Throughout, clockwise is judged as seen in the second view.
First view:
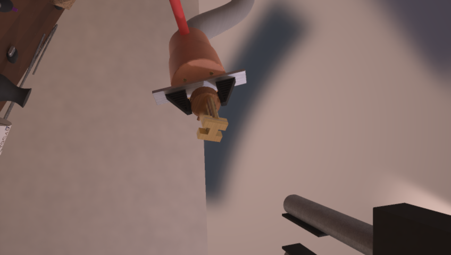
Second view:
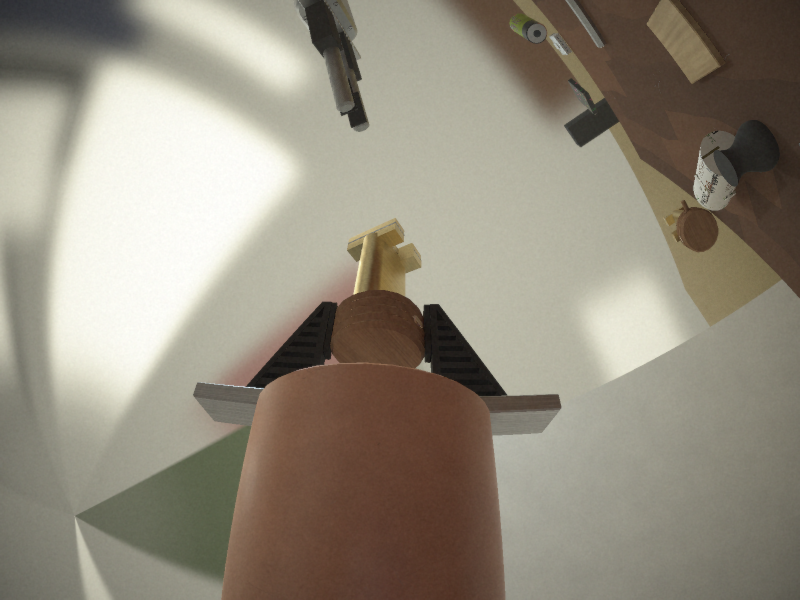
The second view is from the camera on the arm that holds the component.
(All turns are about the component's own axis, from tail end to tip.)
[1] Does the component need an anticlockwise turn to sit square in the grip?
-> no
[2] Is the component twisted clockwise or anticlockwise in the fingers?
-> anticlockwise
